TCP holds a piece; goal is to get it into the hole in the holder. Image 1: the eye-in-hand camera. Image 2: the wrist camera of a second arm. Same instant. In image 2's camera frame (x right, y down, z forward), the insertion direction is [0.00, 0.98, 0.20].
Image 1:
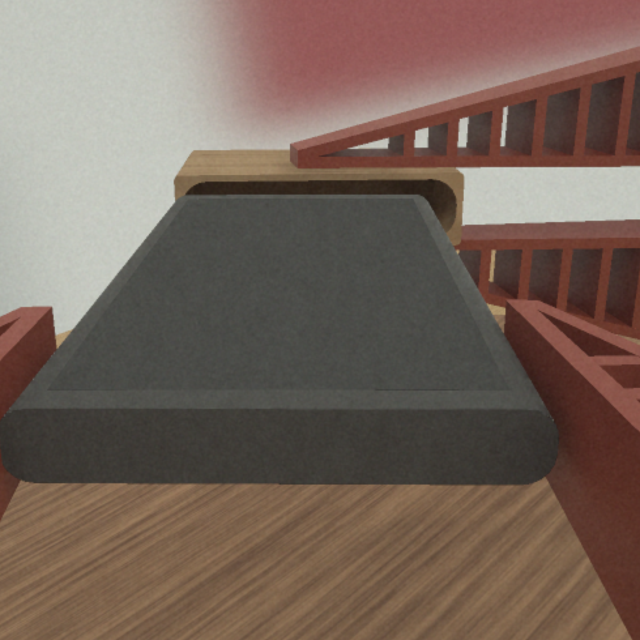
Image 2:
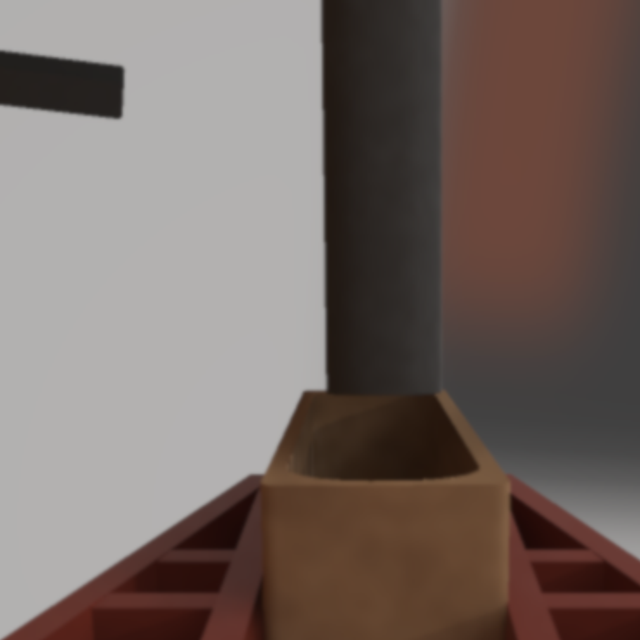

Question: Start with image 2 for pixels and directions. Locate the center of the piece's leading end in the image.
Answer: [378, 379]

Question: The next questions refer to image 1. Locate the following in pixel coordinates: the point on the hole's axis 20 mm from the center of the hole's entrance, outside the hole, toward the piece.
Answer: [323, 228]

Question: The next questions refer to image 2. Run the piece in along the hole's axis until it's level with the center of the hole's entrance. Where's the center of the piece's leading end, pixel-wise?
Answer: [378, 418]

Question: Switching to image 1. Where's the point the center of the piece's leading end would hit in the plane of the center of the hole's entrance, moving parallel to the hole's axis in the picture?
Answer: [300, 210]

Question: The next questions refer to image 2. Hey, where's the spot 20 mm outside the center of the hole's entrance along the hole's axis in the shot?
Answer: [377, 206]

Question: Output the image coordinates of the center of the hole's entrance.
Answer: [378, 423]

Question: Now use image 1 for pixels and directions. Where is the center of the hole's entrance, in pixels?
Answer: [319, 211]

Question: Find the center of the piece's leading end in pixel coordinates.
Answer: [300, 213]

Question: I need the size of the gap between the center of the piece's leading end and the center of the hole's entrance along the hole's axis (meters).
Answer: 0.0038 m

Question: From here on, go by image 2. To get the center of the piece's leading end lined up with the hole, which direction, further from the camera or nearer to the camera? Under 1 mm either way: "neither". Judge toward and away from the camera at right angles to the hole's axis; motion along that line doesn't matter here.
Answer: Nearer

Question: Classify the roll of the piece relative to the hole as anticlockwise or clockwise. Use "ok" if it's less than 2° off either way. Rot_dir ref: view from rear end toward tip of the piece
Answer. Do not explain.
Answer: ok

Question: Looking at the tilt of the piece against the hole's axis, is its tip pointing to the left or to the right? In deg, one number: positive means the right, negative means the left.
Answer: 0

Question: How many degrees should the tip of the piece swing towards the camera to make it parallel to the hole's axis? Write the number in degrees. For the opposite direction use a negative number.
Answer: -3

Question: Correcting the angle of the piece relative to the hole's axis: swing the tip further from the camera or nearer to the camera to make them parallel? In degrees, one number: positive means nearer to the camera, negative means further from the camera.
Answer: -3

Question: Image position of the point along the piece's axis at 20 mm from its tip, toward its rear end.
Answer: [377, 168]
